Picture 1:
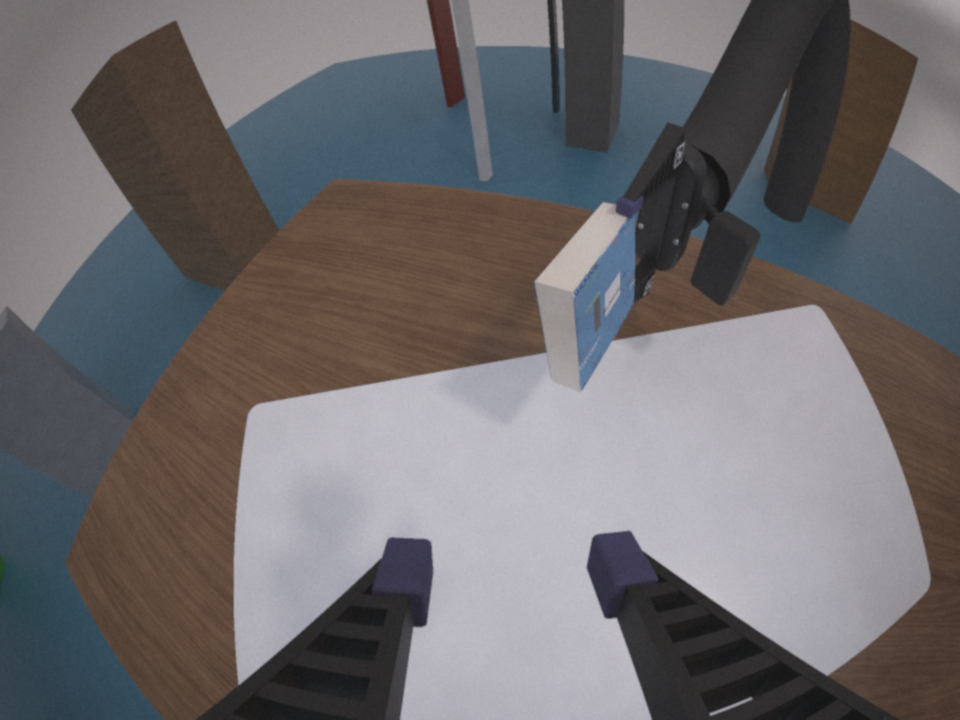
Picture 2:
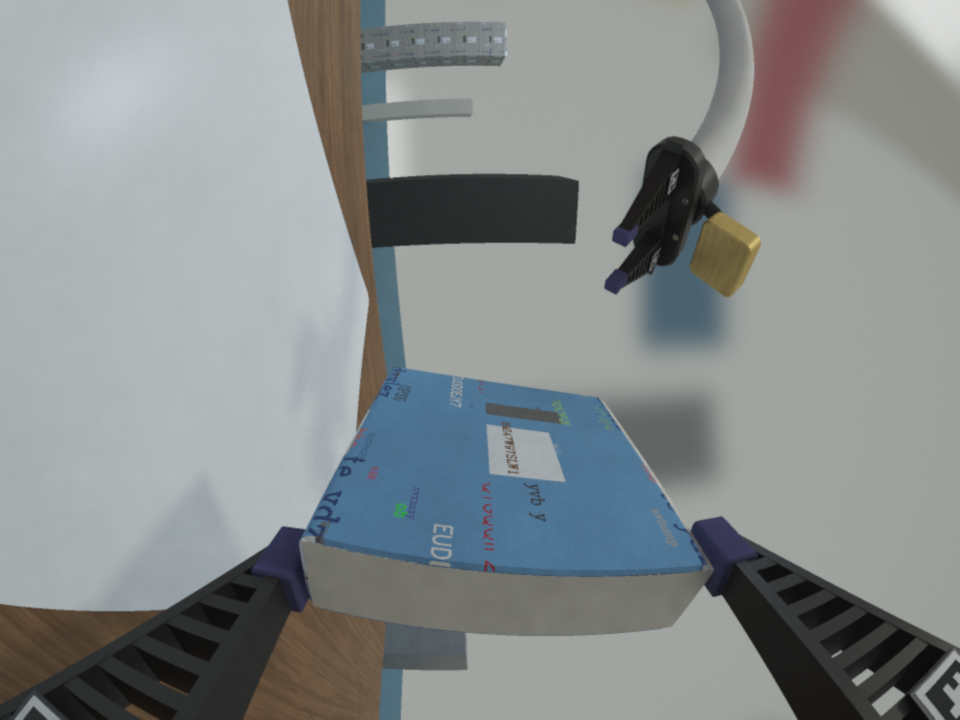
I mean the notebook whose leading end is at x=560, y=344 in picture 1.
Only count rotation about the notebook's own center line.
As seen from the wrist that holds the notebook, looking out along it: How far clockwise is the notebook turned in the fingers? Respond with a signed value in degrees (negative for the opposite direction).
9.3
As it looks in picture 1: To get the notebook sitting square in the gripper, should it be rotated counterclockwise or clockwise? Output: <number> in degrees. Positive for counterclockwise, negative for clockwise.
-9.3
